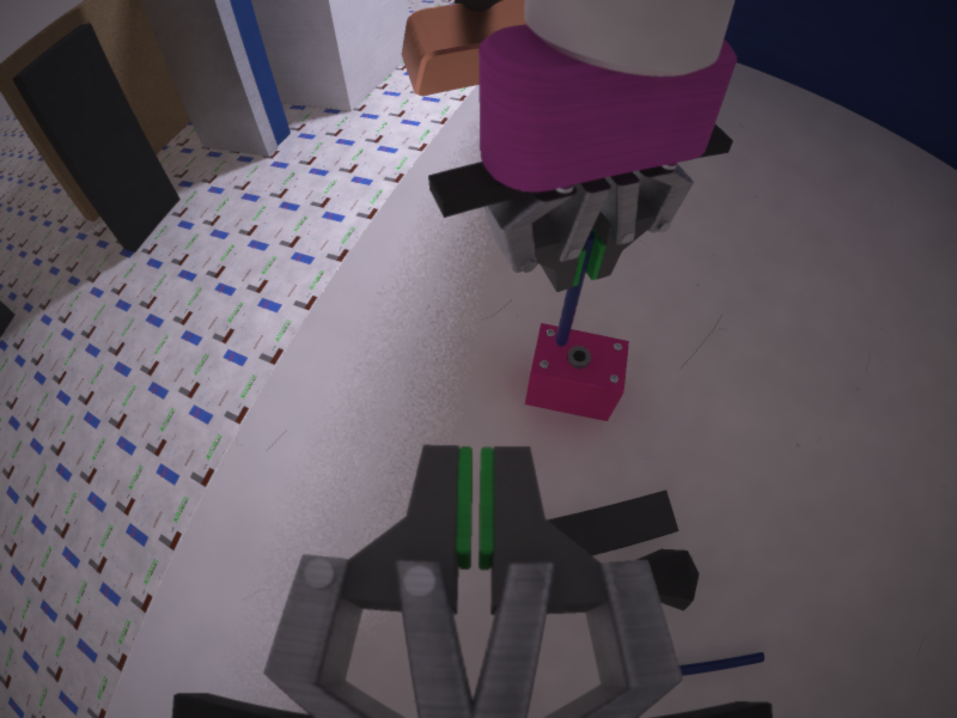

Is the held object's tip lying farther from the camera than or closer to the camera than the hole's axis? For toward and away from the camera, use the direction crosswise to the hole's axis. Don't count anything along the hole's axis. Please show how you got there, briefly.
Tip at (560, 344), hole at (579, 355)
Gap along the axis ≈ 10.5 mm
Pushed straight in, it lands at (557, 356)
Its miss has a component of 7.0 px closer to the camera
Scale that way ≈ 1.88 px/mm
Offset = 7.0 / 1.88 = 3.7 mm
=> closer

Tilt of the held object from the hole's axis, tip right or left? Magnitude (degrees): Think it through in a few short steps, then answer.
Tip at (560, 344)
50 mm back along its center line: (578, 272)
If it were straight, that would be at (578, 272)
The difference has a component of 0.0 px right
At about 2.82 px/mm, that's 0.0 / 2.82 = 0.0 mm
Its back end leans asin(0.0 / 50) = 0° that way
=> 0°

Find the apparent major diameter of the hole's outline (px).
13 px

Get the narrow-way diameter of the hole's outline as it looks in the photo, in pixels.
11 px

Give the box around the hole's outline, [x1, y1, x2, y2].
[573, 349, 585, 361]

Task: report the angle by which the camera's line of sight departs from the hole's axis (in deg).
31°

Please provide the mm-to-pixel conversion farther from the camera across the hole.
1.9
